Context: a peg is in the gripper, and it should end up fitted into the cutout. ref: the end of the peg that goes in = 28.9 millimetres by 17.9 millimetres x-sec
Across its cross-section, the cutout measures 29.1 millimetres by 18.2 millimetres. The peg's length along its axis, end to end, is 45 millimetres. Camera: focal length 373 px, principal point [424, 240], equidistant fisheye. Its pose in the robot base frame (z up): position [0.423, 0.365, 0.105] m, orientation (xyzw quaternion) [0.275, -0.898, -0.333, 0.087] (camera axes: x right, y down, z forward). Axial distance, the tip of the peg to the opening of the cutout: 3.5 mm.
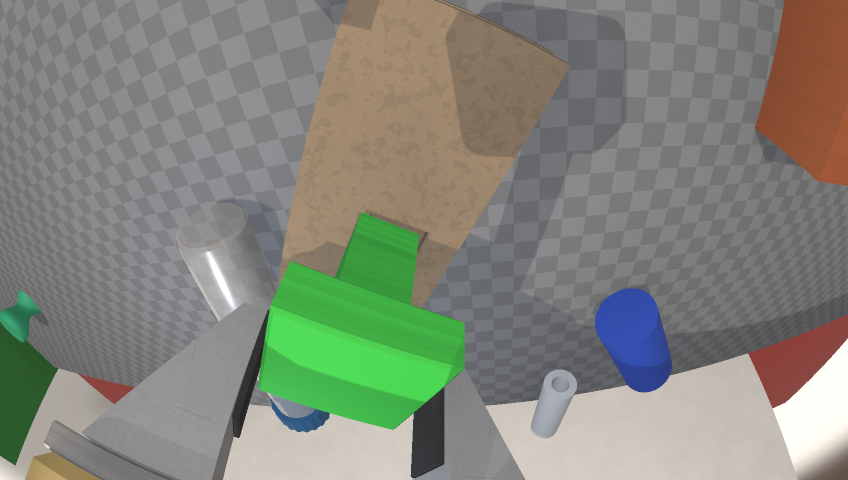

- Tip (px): [374, 256]
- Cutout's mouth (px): [385, 257]
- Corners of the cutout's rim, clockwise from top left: [371, 215], [428, 234], [396, 292], [347, 278]
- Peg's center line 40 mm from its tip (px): [347, 368]
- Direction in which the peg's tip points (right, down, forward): [0.07, -0.64, 0.77]
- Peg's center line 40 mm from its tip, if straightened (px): [354, 370]
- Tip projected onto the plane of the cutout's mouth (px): [375, 249]
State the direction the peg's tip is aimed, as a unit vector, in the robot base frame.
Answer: [-0.04, -0.01, -1.00]
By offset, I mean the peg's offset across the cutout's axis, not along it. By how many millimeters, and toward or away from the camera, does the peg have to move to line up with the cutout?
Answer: 2.8 mm away from the camera.
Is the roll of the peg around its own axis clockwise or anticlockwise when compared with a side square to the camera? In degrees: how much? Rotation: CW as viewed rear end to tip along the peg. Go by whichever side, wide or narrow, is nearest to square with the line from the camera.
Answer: Clockwise, 9°
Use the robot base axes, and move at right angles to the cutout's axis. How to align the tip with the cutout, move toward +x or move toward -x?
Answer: -x
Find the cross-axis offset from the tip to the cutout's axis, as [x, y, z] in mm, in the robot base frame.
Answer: [-4.3, 1.3, 0.0]
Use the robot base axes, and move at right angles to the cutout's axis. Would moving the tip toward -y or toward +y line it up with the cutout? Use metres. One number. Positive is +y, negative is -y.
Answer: 0.0013
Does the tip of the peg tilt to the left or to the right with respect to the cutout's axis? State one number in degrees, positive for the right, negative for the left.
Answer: 2
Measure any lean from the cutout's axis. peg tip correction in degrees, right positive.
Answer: -2
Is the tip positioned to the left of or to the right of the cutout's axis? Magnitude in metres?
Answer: Left, 0.0035 m
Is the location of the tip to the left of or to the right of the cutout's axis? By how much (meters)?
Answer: Left, 0.0035 m
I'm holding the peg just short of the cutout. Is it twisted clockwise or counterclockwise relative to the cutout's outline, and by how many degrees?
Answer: Clockwise, 2 degrees.
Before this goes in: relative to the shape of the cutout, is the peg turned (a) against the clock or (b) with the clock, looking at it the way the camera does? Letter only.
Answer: b
